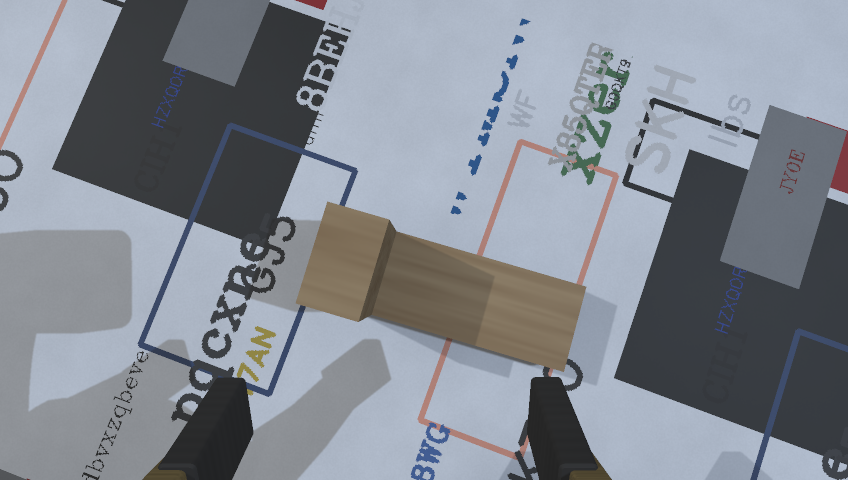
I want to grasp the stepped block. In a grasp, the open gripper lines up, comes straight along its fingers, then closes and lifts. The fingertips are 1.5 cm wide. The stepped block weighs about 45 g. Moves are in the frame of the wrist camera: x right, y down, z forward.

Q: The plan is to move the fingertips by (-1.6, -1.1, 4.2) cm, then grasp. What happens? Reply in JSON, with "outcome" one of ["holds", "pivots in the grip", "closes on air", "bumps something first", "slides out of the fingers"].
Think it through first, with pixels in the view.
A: Open fingertips: (246, 330) and (452, 329)
Their height above the table: 3.8 cm
Way in: clear.
The fingers overlap it by 0.6 cm from their tips.
They meet a corner or a slope.
That's too steep for friction to hold.
Answer: {"outcome": "slides out of the fingers"}
